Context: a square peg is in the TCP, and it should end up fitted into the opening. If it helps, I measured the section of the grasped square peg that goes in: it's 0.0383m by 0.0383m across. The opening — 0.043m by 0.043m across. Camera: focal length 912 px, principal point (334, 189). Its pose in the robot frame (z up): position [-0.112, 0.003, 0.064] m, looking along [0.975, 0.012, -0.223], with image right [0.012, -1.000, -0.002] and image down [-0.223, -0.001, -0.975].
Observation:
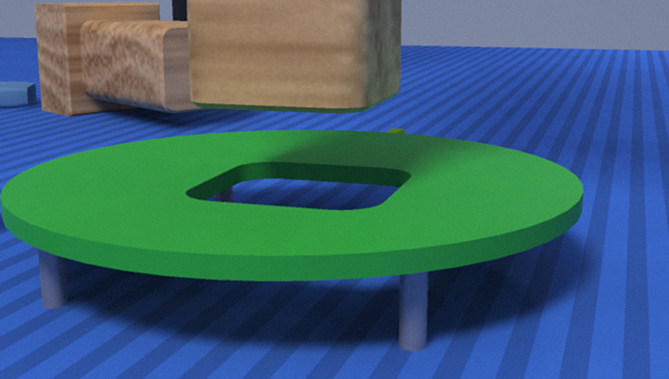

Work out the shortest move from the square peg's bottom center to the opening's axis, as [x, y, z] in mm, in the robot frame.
[0.6, -0.5, 0.0]
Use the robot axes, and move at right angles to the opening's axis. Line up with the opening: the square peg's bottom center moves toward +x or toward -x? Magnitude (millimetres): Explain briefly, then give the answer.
Move to the right ≈ 0.6 mm, along [0.05, -1.00, 0.00]
Move away from the viewer ≈ 0.6 mm, along [1.00, 0.05, 0.00]
x: 0.6 × 0.05 + 0.6 × 1.0 = 0.6 mm
So: 0.6 mm +x
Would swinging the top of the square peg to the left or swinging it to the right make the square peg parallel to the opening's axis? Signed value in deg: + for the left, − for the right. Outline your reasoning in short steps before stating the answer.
Bottom at (299, 100)
10 mm back along its center line: (299, 53)
If it were straight, that would be at (299, 53)
The difference has a component of 0.0 px to the left
At about 4.69 px/mm, that's 0.0 / 4.69 = 0.0 mm
Its top leans asin(0.0 / 10) = 0° that way
So: 0
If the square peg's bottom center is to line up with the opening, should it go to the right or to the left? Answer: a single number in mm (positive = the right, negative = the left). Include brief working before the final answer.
Bottom at (299, 100), opening at (303, 183)
Gap along the axis ≈ 18.4 mm
Pushed straight in, it lands at (300, 183)
Its miss has a component of 2.5 px to the left
Scale that way ≈ 4.54 px/mm
Offset = 2.5 / 4.54 = 0.6 mm
So: +0.6
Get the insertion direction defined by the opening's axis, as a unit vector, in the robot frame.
[0.00, 0.00, -1.00]
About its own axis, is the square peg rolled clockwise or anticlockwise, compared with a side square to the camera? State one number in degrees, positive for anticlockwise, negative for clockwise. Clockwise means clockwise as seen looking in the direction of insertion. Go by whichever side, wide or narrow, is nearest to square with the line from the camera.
-19
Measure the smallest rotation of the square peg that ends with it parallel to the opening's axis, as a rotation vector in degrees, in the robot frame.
[0, 0, 0]
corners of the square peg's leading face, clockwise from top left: (187, 107), (253, 88), (400, 93), (357, 114)
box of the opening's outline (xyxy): [170, 159, 419, 213]
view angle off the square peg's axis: 83 degrees
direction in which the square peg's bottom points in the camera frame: [0.00, 0.98, 0.22]
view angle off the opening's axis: 78 degrees
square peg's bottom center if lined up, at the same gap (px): (302, 99)
